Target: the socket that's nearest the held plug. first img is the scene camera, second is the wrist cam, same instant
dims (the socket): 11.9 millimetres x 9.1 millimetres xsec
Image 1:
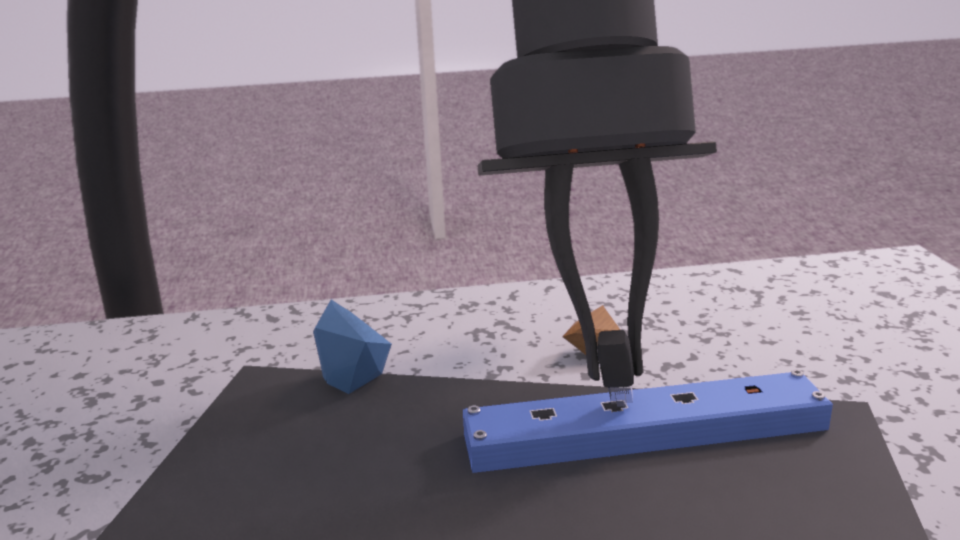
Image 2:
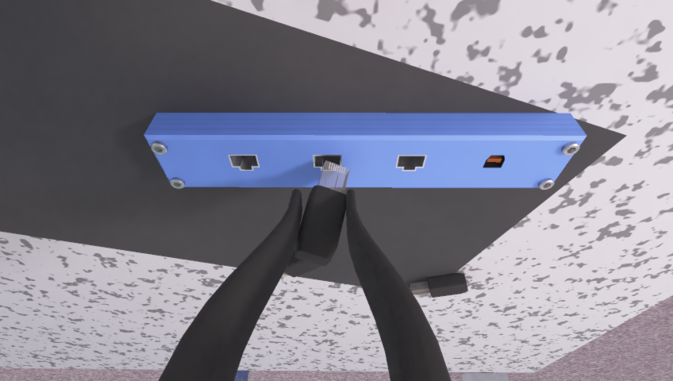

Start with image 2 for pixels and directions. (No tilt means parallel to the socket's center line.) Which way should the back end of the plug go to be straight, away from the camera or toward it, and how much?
Toward the camera, 11 degrees.

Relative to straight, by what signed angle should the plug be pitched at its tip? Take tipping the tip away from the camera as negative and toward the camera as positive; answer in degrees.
-11°

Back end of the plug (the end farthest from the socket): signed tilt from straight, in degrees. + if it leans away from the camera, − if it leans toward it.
11°

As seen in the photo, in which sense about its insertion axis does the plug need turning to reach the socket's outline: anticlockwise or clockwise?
anticlockwise

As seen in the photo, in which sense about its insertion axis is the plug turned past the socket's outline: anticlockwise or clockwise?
clockwise

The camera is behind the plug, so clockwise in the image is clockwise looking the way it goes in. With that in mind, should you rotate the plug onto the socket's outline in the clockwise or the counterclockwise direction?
Rotate it in the counterclockwise direction.

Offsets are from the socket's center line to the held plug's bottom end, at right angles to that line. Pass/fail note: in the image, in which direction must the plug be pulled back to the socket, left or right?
Left

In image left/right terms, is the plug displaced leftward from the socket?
No

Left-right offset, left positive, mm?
-4.0 mm

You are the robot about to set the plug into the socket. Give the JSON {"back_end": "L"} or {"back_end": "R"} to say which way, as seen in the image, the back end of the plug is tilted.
{"back_end": "L"}
